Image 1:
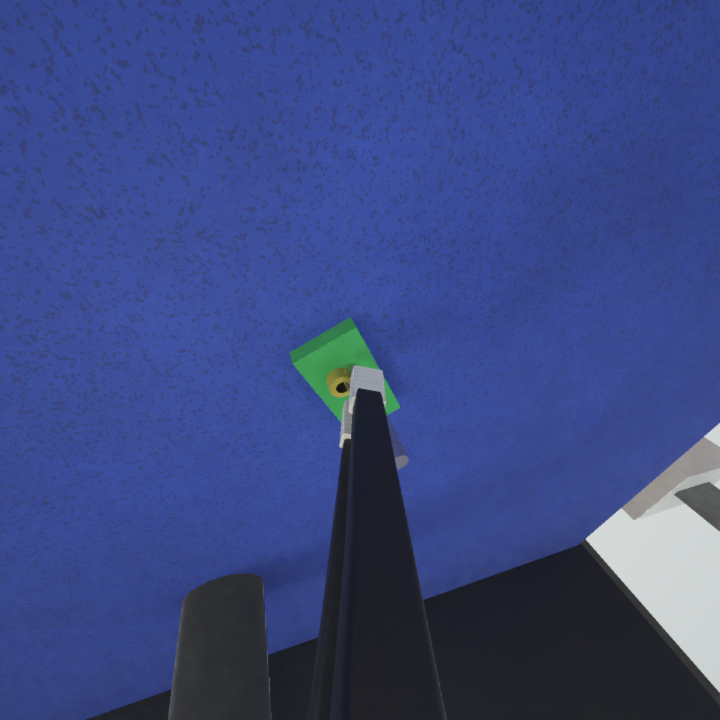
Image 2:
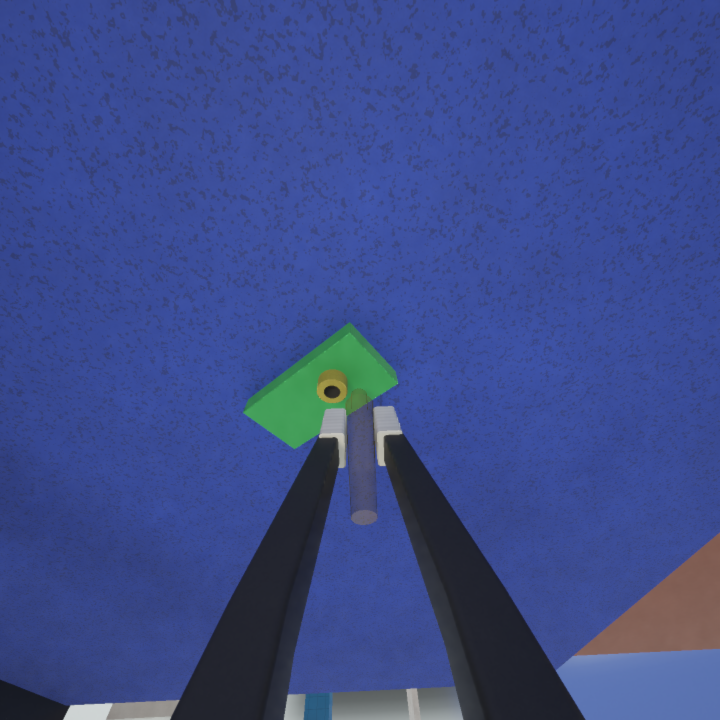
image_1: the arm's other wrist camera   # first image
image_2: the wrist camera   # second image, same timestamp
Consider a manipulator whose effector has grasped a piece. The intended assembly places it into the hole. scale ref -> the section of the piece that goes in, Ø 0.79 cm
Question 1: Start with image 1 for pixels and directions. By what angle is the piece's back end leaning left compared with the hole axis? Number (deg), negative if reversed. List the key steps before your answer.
Leading end at (351, 368)
50 mm back along its center line: (386, 438)
If it were straight, that would be at (386, 438)
The difference has a component of 0.0 px left
At about 2.39 px/mm, that's 0.0 / 2.39 = 0.0 mm
Its back end leans asin(0.0 / 50) = 0° that way
So: 0

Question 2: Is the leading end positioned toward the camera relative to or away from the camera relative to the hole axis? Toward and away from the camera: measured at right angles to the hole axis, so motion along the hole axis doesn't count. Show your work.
Image 1: leading end at (351, 368), hole at (343, 387)
Image 2: leading end at (358, 394), hole at (332, 392)
Let g be the gap along the axis, d the offset away from image 1's camera, and s the offset to the right in image 1
s ≈ 8.5 mm
In image 1 it looks -7.6 mm out along the axis: 0.69 g + 0.73 d - 0.03 s = -7.6
In image 2 it looks 13.4 mm across the axis (right is positive): -0.78 d + 0.62 s = 13.4
Solving: g = 0.4 mm, d = -10.4 mm
So: toward
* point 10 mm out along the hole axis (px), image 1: (348, 399)
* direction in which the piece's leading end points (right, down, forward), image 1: [-0.32, -0.56, 0.77]
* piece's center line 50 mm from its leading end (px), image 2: (362, 483)
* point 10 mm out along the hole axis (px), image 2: (331, 405)
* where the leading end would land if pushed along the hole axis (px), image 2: (358, 394)
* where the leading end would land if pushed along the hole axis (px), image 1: (351, 368)
